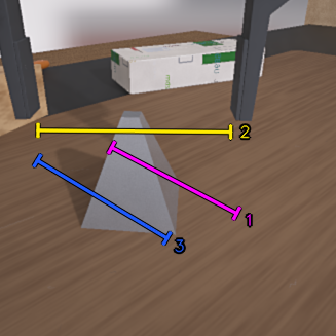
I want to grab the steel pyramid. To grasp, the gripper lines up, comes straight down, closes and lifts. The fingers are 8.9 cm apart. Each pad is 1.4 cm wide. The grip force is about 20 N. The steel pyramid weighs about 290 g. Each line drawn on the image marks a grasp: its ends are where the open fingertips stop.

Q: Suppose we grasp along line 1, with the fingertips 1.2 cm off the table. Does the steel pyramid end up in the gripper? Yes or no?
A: No
